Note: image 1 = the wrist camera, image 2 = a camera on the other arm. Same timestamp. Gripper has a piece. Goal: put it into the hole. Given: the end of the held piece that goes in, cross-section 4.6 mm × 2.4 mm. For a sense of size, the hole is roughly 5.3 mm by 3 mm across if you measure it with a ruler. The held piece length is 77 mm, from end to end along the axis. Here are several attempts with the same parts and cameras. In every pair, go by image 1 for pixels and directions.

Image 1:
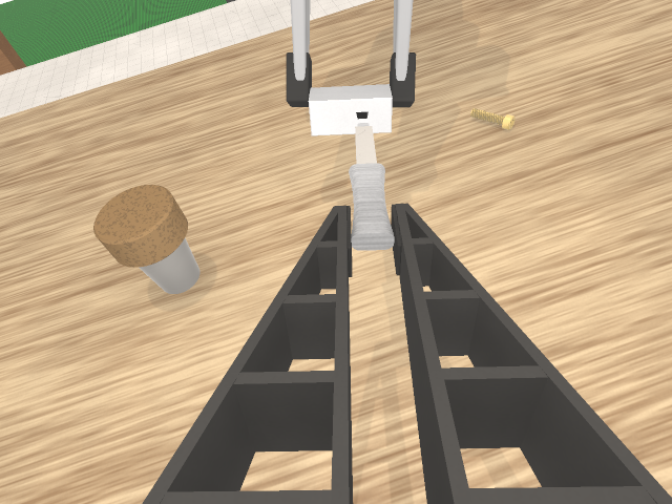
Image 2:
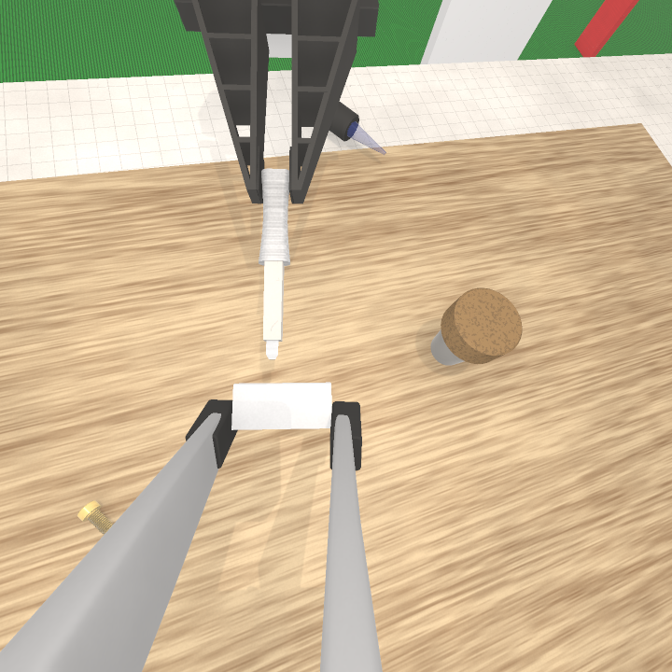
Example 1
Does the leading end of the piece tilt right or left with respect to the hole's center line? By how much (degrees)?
0.0°

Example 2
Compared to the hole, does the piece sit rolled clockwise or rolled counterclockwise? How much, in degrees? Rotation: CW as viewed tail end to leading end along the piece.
0.0°

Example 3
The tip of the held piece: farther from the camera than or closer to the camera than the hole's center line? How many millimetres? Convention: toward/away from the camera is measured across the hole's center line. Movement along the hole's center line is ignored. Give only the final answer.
0.0 mm

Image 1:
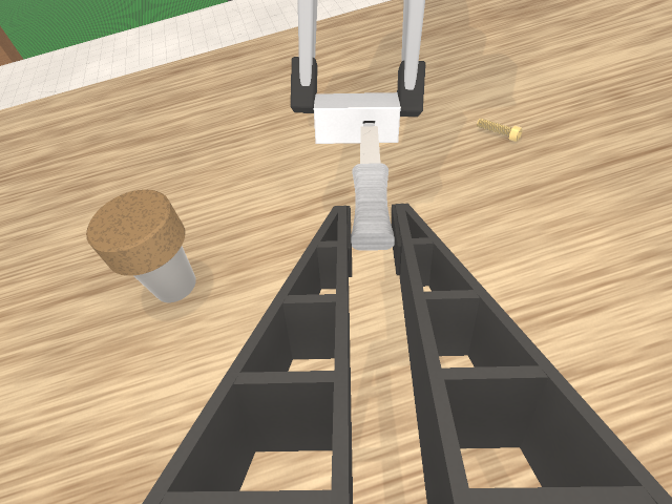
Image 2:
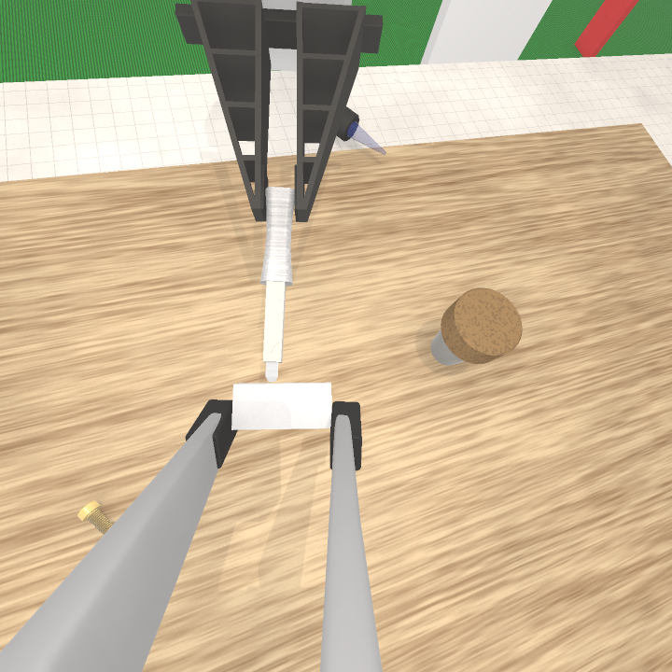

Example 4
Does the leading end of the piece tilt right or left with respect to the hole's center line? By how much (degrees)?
1.5° right

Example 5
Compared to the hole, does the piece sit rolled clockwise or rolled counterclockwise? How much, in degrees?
1.6° counterclockwise

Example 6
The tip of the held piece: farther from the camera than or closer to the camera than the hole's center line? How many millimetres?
0.3 mm closer
